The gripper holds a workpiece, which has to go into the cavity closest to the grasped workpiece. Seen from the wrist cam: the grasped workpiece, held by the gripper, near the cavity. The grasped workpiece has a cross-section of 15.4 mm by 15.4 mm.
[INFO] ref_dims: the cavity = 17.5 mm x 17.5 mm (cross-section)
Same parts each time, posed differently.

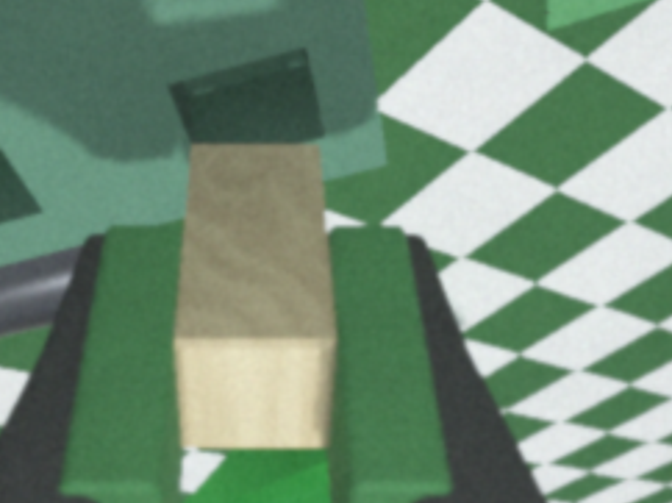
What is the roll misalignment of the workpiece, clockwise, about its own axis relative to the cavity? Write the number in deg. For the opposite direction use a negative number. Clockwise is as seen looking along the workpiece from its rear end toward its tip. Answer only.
13

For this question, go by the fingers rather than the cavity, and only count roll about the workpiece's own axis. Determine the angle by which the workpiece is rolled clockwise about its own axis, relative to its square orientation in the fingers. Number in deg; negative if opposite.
0

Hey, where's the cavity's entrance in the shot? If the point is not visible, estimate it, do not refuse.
(250, 112)

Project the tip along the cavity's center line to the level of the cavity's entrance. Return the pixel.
(241, 127)

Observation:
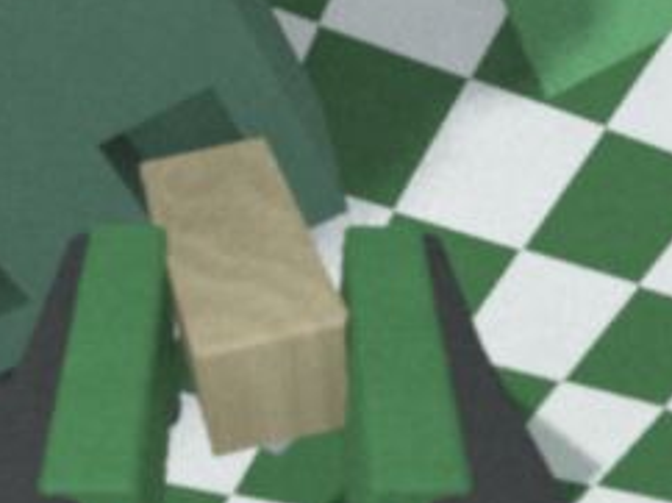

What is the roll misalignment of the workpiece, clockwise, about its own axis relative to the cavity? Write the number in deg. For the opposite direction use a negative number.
21

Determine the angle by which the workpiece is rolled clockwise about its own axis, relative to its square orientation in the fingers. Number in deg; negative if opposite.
-6

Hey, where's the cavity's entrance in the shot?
(186, 166)

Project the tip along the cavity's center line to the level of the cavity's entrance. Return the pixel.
(205, 150)

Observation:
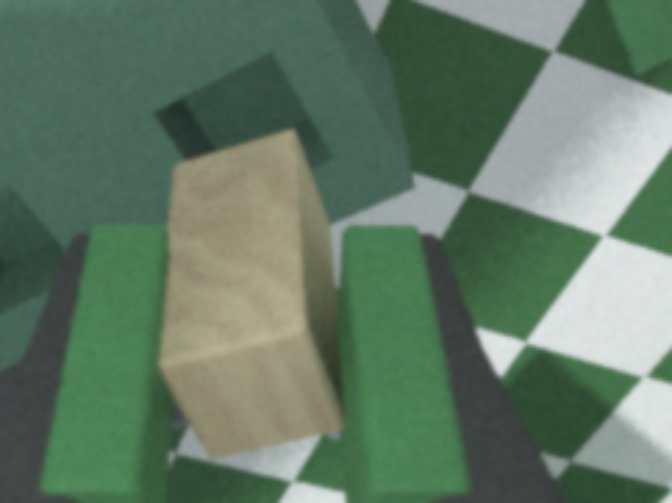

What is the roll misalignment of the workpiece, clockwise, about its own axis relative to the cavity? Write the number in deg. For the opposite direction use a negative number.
10

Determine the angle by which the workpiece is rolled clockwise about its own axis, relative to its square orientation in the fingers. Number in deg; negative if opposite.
-19

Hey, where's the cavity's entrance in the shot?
(244, 136)

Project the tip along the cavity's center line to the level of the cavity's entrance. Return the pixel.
(254, 155)

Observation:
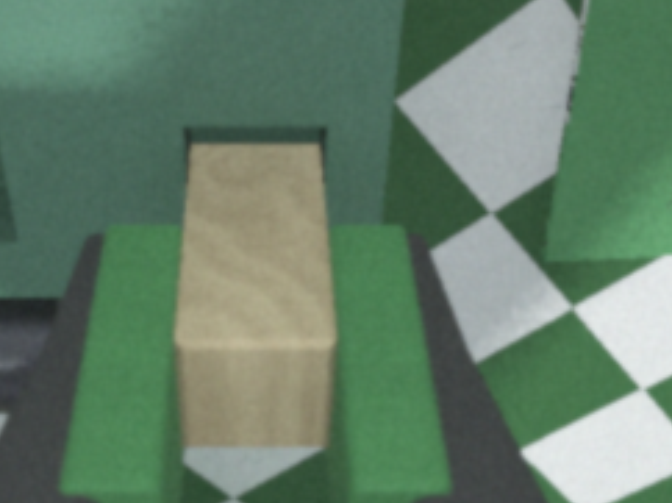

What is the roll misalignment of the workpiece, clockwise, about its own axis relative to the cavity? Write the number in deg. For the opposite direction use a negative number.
0

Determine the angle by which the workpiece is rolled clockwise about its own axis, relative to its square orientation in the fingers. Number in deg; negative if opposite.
0

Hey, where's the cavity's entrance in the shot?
(255, 187)

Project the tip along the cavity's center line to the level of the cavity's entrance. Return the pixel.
(255, 187)

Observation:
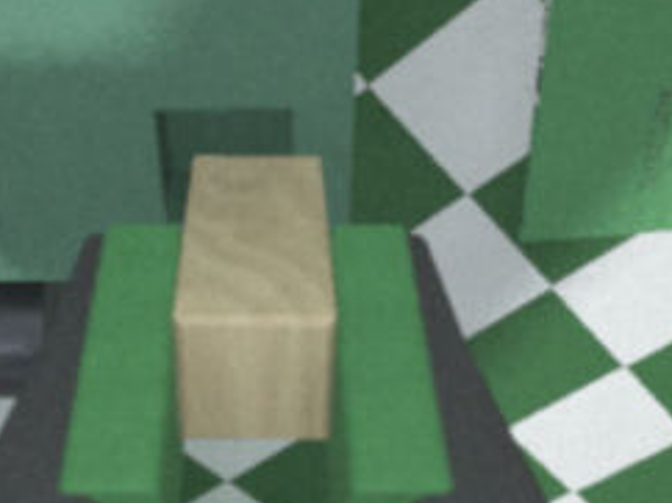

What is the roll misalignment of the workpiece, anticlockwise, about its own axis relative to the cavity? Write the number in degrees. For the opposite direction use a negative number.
-1

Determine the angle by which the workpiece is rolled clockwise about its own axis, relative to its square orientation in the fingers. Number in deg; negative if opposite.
0

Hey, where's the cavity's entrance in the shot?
(226, 168)

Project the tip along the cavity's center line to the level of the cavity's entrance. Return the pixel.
(256, 178)
